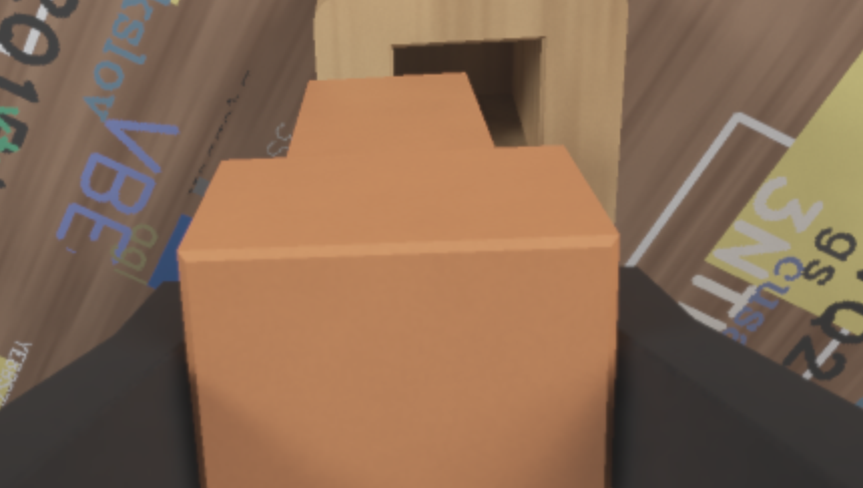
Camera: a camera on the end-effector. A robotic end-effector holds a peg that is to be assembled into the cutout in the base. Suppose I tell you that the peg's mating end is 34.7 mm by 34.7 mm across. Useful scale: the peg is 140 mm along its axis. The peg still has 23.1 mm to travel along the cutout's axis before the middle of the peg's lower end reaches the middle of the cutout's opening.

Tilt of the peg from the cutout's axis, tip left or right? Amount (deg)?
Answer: Left, 1 deg
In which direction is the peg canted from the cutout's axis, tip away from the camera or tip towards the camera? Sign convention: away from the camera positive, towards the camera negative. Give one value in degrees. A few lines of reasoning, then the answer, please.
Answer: Tip at [389, 151]
50 mm back along its center line: [391, 215]
If it were straight, that would be at [392, 250]
The difference has a component of 33.2 px towards the camera
At about 4.74 px/mm, that's 33.2 / 4.74 = 7.0 mm
Its tail end leans asin(7.0 / 50) = 8° that way, so its tip points away from the camera
So: 8
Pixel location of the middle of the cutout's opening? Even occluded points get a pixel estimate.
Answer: [467, 114]
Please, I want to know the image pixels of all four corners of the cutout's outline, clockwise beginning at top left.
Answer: [392, 48], [542, 40], [538, 177], [397, 183]
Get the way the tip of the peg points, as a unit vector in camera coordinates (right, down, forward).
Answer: [0.09, -0.34, 0.94]
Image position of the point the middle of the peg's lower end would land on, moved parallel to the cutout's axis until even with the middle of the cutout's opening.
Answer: [388, 115]
